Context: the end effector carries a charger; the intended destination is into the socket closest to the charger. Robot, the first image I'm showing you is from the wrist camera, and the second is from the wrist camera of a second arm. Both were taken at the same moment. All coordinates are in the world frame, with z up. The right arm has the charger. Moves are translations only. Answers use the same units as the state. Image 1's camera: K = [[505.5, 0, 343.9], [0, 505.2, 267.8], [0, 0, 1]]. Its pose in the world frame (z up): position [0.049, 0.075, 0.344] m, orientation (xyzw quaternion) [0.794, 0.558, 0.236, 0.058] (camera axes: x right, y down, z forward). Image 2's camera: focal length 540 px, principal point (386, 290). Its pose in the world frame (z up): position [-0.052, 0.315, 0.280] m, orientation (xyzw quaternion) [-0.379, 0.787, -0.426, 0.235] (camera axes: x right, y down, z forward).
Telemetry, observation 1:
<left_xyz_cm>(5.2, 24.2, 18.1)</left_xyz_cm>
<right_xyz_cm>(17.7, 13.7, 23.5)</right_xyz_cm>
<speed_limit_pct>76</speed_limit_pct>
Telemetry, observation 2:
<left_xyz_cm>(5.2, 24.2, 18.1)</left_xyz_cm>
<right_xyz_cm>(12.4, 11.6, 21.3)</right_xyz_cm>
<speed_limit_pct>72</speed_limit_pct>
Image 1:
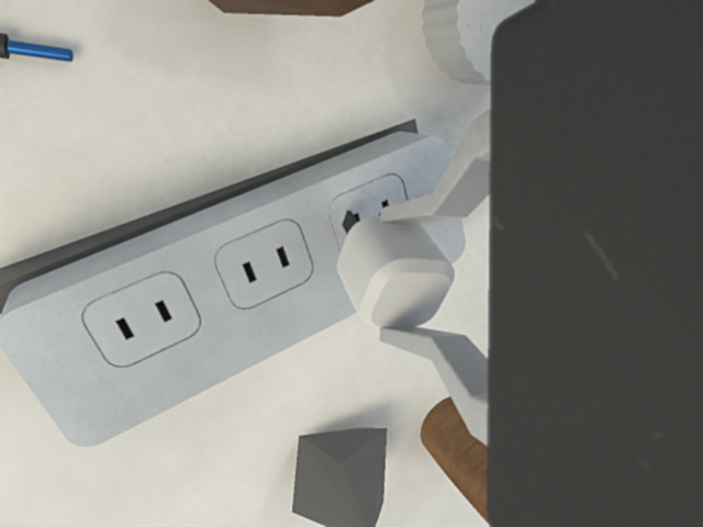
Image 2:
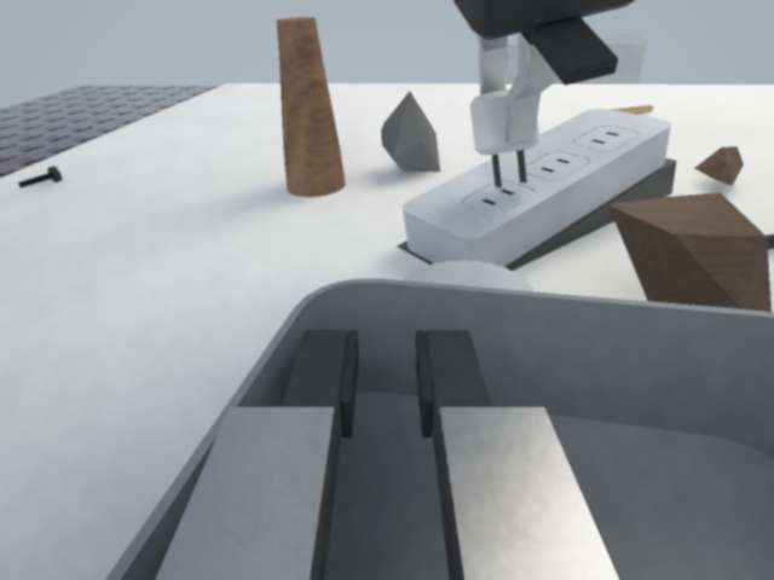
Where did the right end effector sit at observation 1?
(17.7, 13.7, 23.5)
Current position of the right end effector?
(12.4, 11.6, 21.3)
